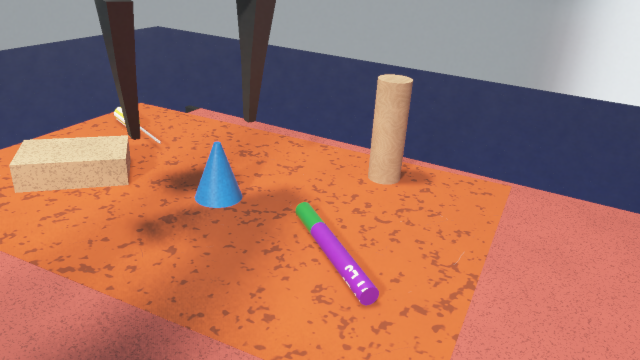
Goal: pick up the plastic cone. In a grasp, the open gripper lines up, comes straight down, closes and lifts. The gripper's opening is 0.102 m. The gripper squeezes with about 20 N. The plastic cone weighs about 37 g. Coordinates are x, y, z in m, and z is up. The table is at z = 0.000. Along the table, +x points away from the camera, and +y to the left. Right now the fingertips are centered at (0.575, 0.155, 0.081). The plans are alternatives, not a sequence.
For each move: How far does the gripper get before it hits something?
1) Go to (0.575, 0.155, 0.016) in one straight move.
All the way
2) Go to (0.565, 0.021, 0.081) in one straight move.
All the way
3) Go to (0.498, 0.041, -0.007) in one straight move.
About 0.151 m
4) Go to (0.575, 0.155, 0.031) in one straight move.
All the way
